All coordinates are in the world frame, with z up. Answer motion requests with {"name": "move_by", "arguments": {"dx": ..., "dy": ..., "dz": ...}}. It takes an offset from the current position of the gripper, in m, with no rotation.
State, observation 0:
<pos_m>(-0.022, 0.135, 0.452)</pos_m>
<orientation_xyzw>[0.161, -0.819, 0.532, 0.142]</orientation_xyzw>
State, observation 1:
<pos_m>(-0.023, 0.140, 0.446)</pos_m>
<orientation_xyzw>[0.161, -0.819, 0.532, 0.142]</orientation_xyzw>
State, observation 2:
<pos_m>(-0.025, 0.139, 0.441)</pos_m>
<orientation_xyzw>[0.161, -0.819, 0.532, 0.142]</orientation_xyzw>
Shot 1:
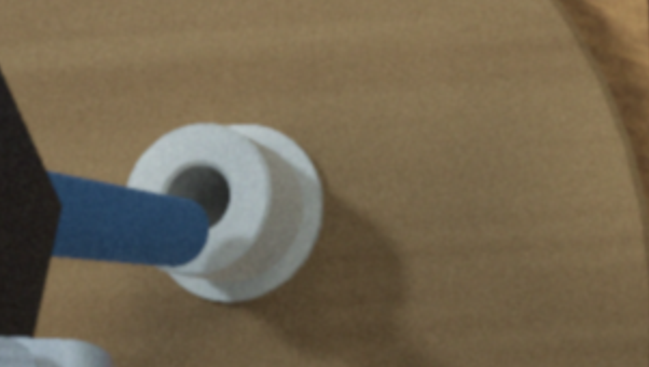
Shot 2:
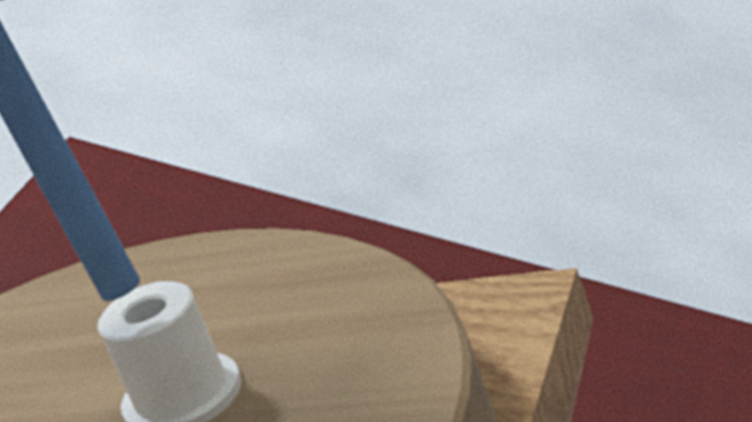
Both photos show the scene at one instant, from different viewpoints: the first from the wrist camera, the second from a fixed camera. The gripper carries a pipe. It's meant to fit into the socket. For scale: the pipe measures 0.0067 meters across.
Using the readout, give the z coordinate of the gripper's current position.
0.441 m
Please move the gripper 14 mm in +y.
{"name": "move_by", "arguments": {"dx": 0.000, "dy": 0.014, "dz": 0.000}}
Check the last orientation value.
[0.161, -0.819, 0.532, 0.142]
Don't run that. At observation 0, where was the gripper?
(-0.022, 0.135, 0.452)
